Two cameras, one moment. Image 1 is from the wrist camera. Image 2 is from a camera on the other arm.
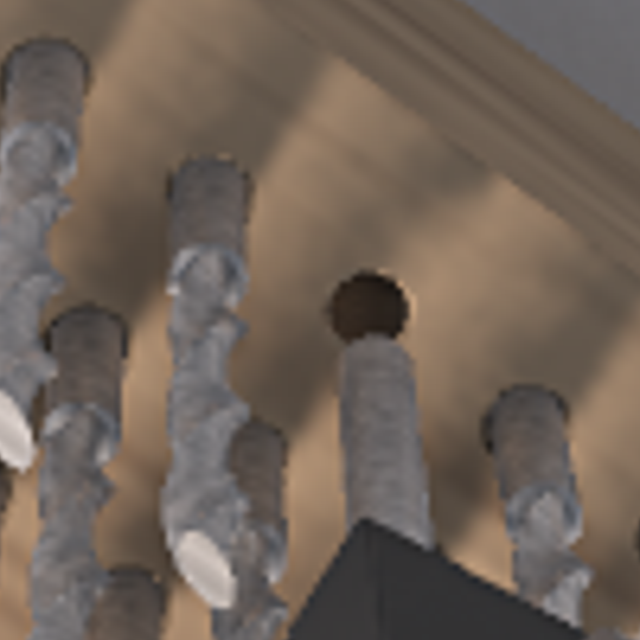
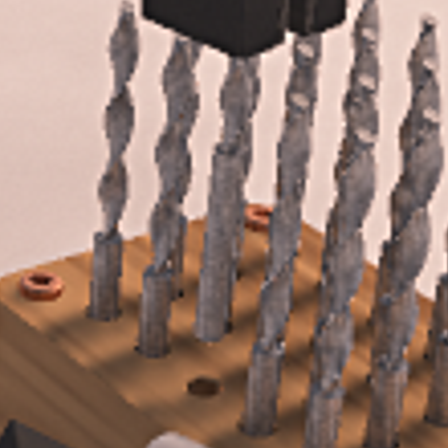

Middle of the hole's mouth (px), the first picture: (368, 313)
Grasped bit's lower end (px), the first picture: (374, 369)
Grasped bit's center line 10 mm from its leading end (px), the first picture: (382, 461)
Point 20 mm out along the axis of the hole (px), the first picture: (385, 493)
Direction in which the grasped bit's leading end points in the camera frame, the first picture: [0.01, -0.22, 0.97]
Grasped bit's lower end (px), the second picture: (208, 336)
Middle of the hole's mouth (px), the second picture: (203, 386)
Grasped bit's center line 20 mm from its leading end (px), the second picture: (227, 176)
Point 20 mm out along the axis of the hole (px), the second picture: (221, 230)
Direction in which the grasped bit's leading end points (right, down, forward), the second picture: [-0.03, 0.92, 0.38]
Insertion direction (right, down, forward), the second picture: [-0.03, 0.92, 0.38]
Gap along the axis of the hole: 7 mm
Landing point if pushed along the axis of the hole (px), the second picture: (203, 385)
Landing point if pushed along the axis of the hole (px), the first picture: (369, 313)

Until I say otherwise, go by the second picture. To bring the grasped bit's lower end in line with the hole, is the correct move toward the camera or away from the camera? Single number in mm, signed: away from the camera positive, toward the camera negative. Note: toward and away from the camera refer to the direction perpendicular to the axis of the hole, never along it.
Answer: 0

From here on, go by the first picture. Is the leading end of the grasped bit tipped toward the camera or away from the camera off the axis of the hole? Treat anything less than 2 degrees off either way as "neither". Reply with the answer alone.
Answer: neither

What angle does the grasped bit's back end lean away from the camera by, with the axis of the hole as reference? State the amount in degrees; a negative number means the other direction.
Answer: 0
